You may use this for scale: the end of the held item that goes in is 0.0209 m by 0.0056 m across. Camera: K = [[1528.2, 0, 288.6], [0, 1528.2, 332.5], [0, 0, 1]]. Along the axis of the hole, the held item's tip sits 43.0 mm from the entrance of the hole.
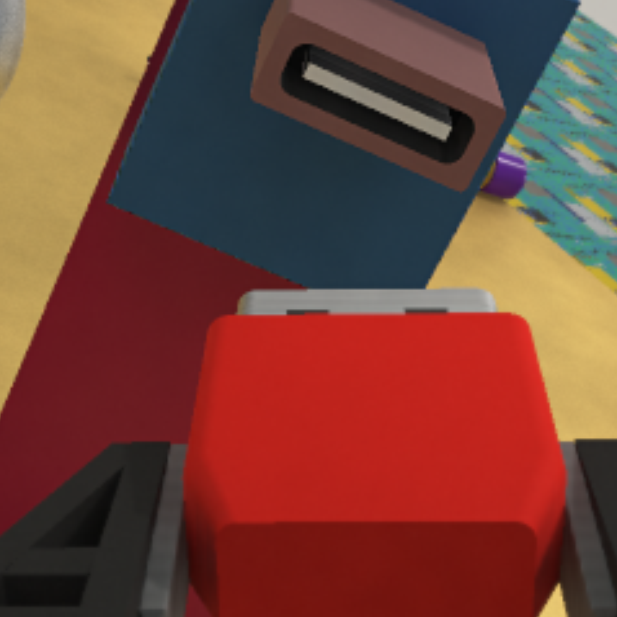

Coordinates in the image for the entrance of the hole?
[378, 104]
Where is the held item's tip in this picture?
[366, 319]
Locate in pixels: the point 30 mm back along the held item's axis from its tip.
[373, 523]
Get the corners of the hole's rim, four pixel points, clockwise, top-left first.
[298, 37], [481, 120], [455, 169], [274, 88]
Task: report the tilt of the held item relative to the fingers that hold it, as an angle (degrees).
0 degrees
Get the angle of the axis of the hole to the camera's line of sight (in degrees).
18 degrees
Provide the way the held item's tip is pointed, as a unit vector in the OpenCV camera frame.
[0.03, -0.44, 0.90]
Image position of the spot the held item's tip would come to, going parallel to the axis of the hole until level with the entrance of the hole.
[360, 143]
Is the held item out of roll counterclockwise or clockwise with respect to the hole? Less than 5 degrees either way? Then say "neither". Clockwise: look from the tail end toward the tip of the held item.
counterclockwise
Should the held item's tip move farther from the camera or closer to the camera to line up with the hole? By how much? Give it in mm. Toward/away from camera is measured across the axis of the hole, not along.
closer, 4 mm
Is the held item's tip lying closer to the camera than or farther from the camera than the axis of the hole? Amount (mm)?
farther, 4 mm
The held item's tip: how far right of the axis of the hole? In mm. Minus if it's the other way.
-2
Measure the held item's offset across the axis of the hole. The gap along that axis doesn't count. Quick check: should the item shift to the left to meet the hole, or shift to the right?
It should shift to the right.
